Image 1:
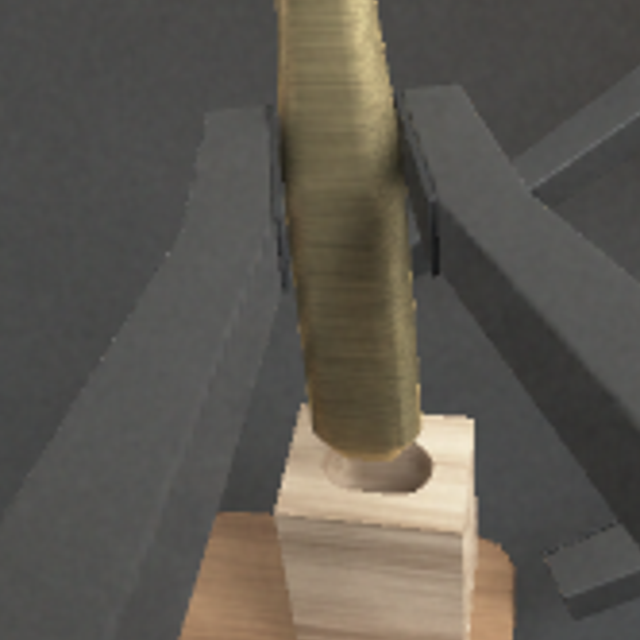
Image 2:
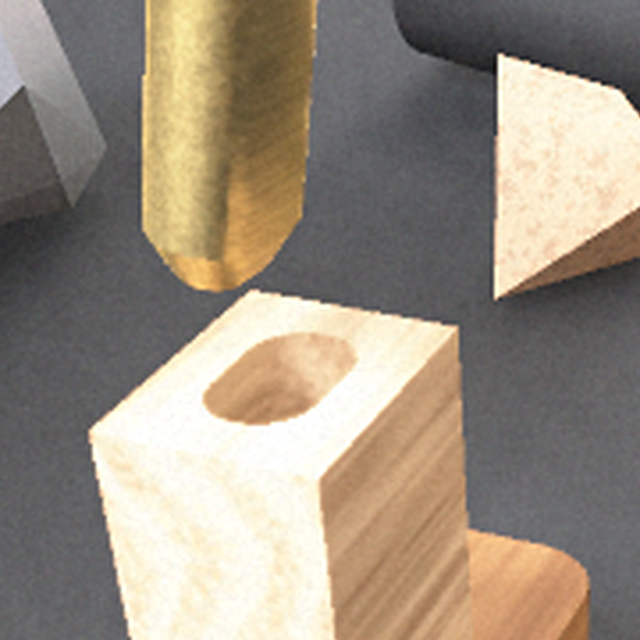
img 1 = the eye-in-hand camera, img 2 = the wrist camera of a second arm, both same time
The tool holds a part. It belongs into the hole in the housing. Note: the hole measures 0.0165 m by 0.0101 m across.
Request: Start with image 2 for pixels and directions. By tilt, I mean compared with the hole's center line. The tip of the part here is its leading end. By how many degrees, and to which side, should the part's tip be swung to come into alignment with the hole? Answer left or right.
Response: 9 degrees, right

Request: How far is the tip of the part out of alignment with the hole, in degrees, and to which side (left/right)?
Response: 9 degrees, left

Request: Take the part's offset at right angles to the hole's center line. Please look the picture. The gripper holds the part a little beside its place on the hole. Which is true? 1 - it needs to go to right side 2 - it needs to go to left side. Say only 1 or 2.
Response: 1

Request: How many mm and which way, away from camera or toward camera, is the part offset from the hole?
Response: 2.3 mm away from the camera.

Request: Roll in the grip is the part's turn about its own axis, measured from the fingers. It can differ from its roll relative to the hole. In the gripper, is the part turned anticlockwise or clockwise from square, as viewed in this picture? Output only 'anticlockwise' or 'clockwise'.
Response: clockwise

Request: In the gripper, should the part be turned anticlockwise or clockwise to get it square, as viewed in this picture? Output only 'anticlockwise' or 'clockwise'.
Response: anticlockwise

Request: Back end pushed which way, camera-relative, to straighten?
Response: Away from the camera.

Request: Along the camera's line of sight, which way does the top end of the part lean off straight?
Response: Toward the camera
